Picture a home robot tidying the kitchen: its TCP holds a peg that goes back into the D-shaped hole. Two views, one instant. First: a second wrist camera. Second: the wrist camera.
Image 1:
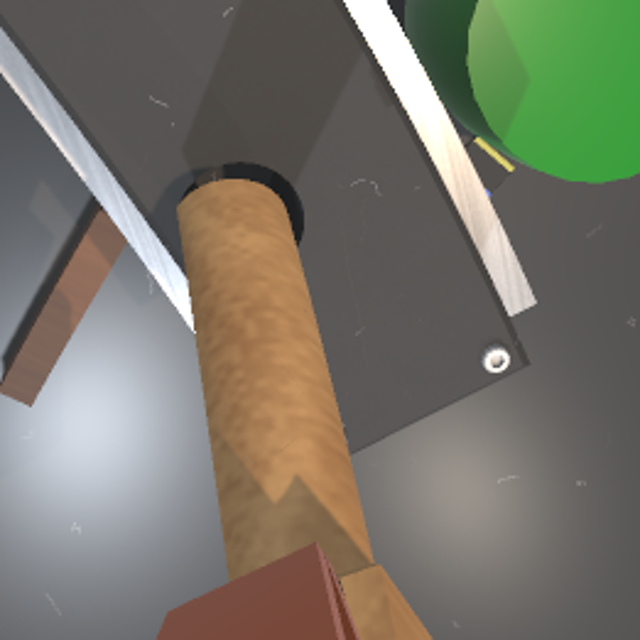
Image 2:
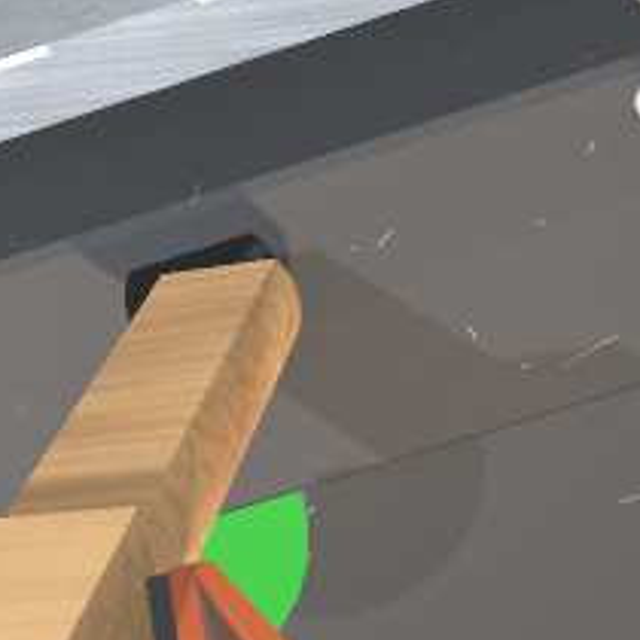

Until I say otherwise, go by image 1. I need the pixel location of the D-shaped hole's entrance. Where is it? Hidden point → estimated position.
(240, 222)

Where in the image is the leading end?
(228, 221)

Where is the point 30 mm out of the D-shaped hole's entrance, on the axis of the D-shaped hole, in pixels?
(261, 292)

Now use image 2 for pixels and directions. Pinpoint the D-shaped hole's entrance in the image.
(205, 295)

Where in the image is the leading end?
(230, 301)

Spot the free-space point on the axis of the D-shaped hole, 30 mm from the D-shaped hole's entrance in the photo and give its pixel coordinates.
(238, 422)

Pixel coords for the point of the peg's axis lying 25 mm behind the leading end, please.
(178, 396)

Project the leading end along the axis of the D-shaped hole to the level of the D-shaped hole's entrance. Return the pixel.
(224, 282)

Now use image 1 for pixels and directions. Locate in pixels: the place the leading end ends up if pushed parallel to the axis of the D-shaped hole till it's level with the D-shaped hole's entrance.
(225, 211)

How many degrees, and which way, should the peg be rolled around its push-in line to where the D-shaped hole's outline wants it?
2.2° counterclockwise.

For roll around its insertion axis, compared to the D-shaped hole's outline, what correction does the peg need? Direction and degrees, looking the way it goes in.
Counterclockwise 2.2°

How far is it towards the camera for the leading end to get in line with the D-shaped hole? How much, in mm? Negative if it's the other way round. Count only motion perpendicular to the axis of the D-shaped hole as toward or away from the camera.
-2.4

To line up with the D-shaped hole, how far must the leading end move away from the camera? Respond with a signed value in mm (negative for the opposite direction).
2.4

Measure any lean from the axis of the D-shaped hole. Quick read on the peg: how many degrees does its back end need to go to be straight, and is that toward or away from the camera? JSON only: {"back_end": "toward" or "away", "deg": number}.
{"back_end": "toward", "deg": 19.9}
